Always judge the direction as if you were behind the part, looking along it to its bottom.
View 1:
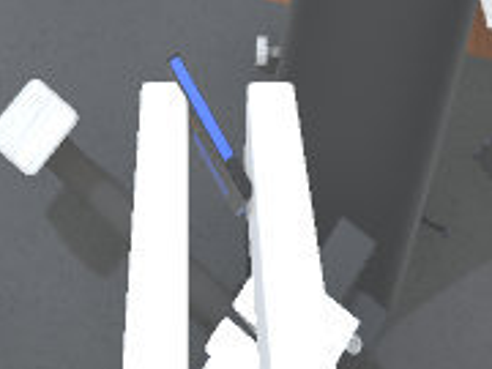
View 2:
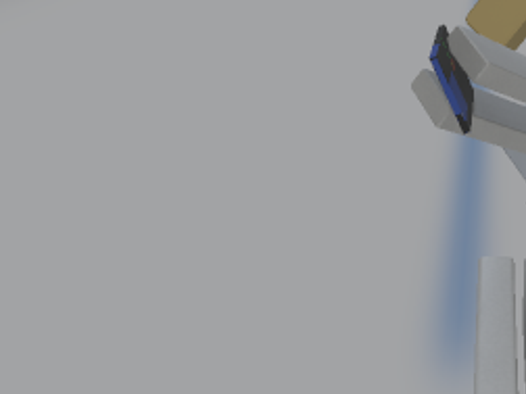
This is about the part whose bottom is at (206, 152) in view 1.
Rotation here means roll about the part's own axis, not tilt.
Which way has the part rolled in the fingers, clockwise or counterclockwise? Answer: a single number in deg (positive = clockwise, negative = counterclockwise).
-30

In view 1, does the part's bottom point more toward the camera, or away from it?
Away

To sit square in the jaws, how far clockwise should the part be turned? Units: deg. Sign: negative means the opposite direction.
30
